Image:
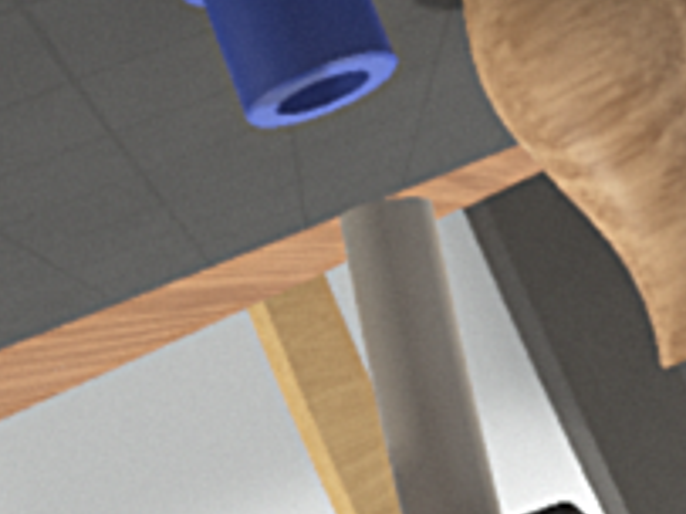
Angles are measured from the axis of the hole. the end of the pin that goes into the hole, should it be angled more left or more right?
left
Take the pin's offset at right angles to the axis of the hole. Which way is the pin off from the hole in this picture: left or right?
right
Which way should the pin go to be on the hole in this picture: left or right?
left
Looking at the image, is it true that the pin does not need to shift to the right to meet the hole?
Yes
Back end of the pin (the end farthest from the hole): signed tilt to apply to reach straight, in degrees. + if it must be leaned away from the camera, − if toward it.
5°
